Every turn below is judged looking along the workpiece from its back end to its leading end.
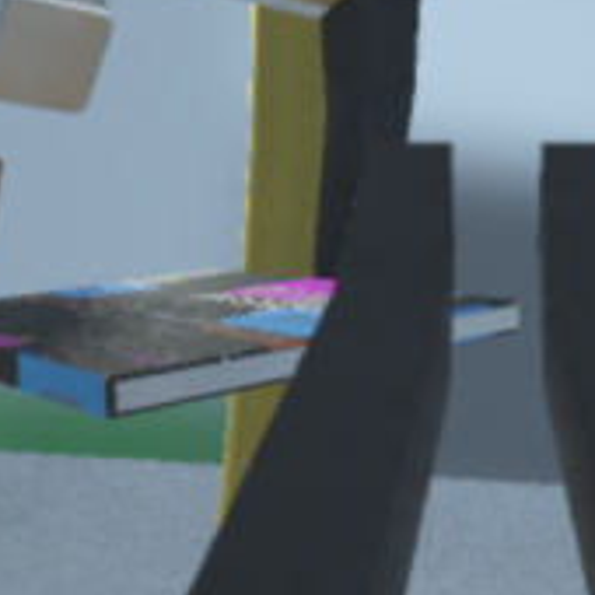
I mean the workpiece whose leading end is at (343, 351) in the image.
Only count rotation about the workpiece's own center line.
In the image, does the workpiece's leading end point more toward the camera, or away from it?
Toward
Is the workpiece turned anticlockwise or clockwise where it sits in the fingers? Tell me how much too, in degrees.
11.9 deg clockwise
